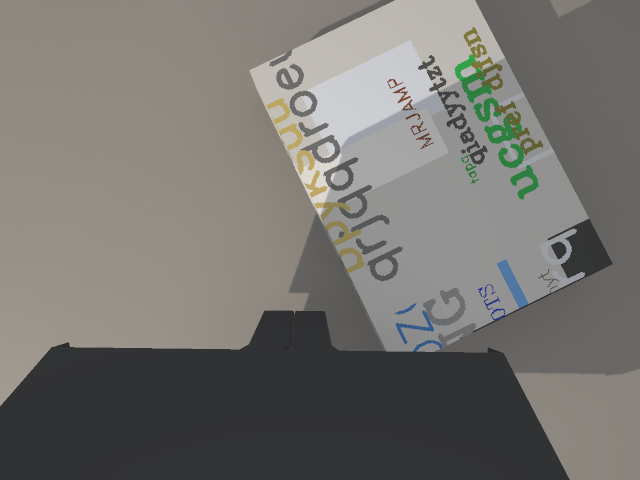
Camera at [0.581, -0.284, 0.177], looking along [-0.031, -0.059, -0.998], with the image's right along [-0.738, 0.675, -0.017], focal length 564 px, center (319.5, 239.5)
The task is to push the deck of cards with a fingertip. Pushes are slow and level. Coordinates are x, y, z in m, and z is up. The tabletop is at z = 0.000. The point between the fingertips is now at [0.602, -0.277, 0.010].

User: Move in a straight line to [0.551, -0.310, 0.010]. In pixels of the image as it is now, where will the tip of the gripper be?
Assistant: [345, 141]

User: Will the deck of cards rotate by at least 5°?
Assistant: Yes.
